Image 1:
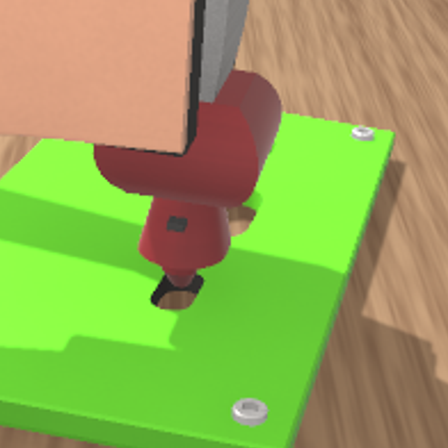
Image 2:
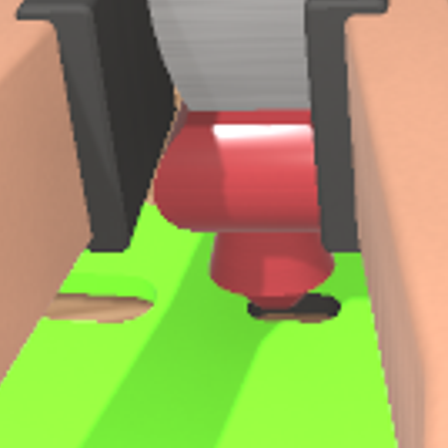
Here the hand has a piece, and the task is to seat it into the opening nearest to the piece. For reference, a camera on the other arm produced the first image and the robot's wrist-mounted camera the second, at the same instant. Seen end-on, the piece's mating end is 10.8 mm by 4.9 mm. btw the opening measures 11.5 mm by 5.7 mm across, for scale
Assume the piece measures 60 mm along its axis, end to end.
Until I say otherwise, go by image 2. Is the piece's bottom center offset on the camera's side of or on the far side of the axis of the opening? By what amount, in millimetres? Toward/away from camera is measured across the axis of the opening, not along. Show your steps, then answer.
Image 2: bottom at (275, 301), opening at (293, 307)
Image 1: bottom at (182, 278), opening at (177, 289)
Let g be the gap along the axis, d the offset away from image 2's camera, and s the offset to the right in image 2
s ≈ -2.1 mm
In image 2 it looks 0.9 mm out along the axis: 0.79 g + 0.61 d + 0.01 s = 0.9
In image 1 it looks 0.6 mm across the axis (right is positive): 1.0 d - 0.01 s = 0.6
Solving: g = 0.7 mm, d = 0.6 mm
Answer: 0.6 mm to the far side

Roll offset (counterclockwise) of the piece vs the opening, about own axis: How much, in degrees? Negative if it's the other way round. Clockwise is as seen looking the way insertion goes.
3
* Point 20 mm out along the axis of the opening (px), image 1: (186, 154)
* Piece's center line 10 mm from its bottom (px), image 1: (187, 212)
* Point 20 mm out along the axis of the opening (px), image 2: (279, 167)
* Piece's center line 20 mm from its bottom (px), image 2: (260, 161)
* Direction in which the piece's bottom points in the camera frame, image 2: [0.03, 0.90, 0.43]
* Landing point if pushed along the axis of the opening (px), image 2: (276, 306)
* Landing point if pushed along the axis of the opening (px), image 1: (182, 282)

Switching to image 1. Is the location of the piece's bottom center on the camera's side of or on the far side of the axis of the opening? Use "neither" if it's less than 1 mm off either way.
Far side

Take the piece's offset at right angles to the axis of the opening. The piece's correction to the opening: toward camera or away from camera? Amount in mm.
Toward camera, 2.1 mm.

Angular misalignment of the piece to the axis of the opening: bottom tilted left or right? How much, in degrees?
0°
